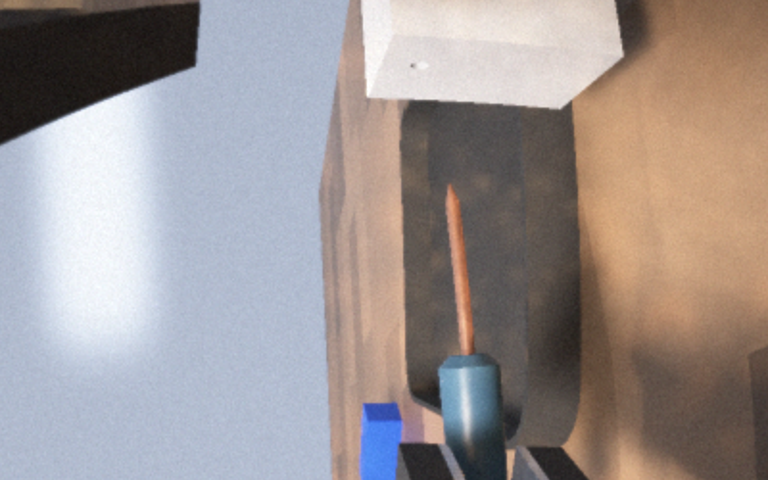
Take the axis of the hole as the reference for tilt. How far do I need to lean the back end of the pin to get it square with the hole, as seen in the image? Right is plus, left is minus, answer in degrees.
-3.9°
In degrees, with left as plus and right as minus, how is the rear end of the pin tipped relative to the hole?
-3.9°
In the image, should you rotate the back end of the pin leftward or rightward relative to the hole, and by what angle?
Leftward, 3.9°
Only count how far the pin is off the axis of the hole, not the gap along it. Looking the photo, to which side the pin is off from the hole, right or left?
Right
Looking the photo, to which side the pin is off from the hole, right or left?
Right
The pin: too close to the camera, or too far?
Too close
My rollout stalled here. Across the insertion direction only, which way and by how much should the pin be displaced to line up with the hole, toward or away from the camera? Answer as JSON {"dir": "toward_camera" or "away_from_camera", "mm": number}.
{"dir": "away_from_camera", "mm": 2}
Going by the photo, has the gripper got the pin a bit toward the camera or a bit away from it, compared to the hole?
A bit toward the camera, 2 mm.
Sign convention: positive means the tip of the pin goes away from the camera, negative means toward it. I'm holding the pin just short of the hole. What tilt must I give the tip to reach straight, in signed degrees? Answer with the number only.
2.3
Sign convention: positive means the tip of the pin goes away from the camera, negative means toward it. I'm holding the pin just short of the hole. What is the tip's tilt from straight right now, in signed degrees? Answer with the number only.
-2.3
